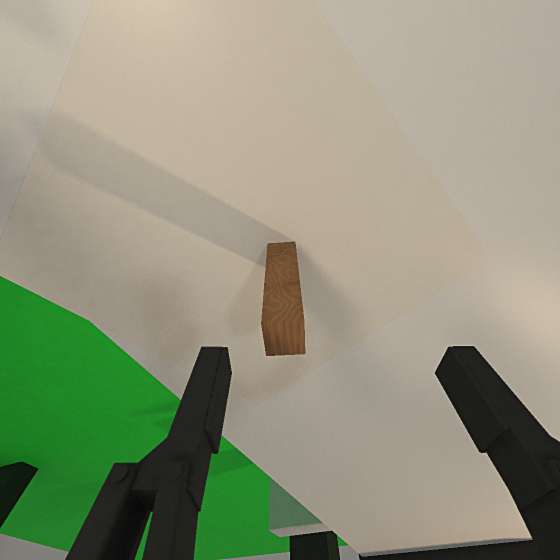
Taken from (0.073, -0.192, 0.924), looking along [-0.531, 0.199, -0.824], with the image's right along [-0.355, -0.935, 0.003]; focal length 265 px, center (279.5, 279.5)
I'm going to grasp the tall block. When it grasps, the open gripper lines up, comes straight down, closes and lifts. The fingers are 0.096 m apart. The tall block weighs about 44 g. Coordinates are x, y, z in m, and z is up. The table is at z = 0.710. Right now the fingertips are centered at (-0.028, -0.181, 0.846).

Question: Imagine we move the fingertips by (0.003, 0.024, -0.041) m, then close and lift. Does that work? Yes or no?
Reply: Yes

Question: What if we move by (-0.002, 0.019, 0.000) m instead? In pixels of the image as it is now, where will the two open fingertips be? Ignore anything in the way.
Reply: (194, 371) and (397, 371)

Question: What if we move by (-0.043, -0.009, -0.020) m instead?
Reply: (282, 372) and (442, 372)

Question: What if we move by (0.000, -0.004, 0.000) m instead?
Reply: (237, 358) and (449, 357)

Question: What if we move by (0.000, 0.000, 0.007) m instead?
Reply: (227, 373) and (448, 373)
